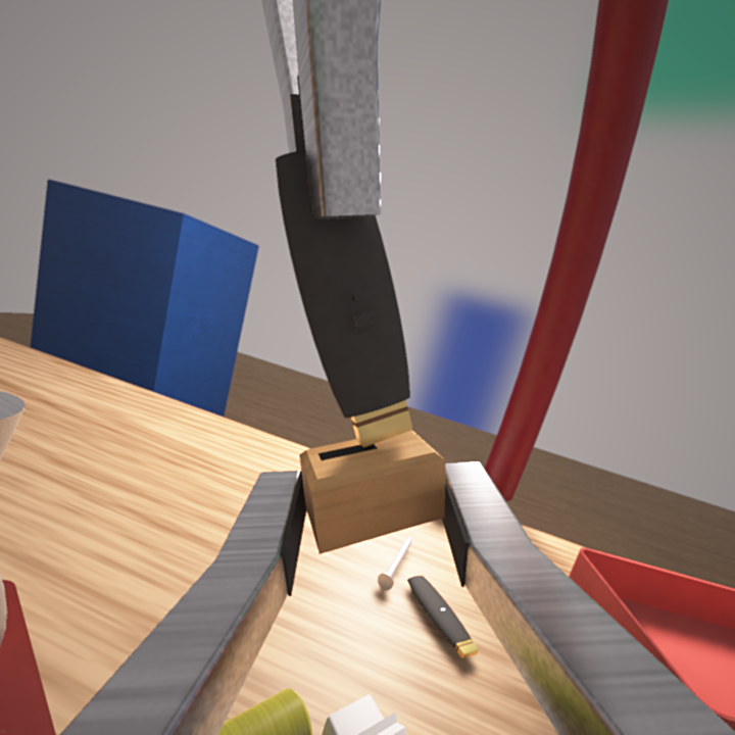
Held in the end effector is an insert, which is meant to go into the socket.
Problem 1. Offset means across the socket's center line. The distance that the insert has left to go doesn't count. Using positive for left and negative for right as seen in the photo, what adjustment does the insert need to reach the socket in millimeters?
+9 mm
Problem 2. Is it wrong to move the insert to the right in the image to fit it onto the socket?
Yes
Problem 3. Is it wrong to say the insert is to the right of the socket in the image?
No
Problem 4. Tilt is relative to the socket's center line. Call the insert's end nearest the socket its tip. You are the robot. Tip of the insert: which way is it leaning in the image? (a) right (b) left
a
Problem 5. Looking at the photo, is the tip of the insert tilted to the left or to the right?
To the right.
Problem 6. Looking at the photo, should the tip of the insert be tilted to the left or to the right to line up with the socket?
To the left.
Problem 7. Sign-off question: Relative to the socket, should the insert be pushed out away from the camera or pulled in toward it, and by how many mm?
In toward the camera, 3 mm
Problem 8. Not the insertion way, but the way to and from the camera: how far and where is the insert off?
3 mm too far from the camera
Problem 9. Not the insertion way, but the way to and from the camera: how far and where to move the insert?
3 mm closer to the camera
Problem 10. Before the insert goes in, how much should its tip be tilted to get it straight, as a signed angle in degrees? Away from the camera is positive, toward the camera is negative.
+7°
